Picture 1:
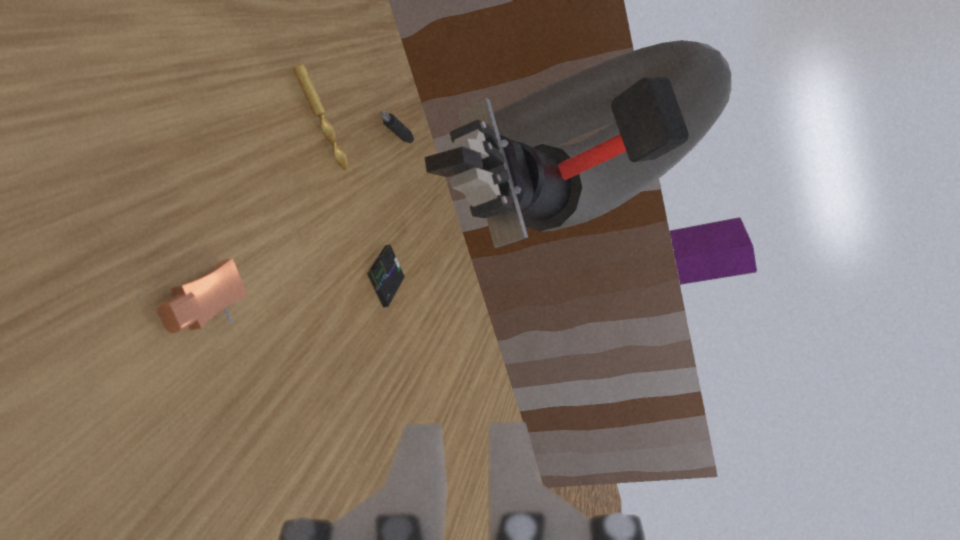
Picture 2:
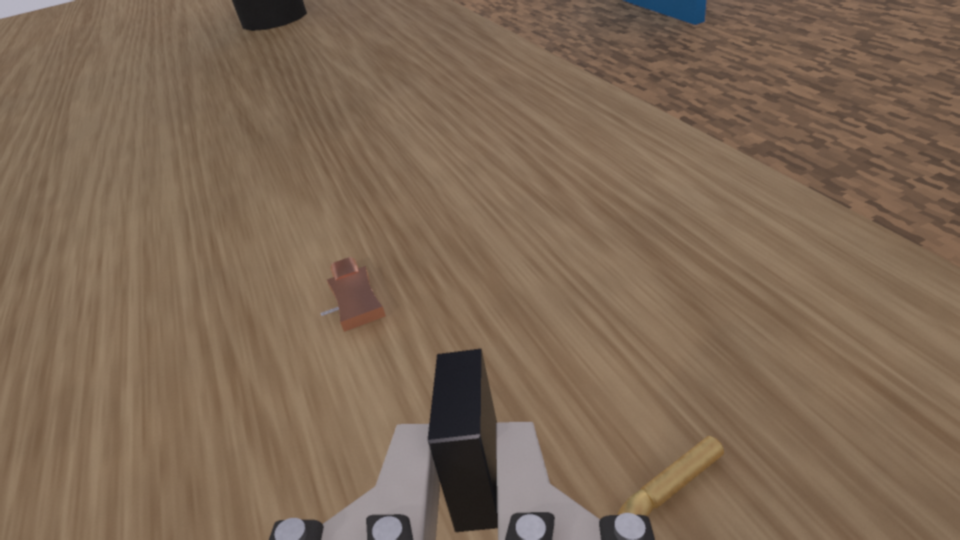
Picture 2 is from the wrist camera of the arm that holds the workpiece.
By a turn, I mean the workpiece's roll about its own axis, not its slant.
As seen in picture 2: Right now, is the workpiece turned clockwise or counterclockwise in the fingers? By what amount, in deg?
7° counterclockwise
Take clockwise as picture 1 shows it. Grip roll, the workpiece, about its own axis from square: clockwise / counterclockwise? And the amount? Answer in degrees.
7° clockwise
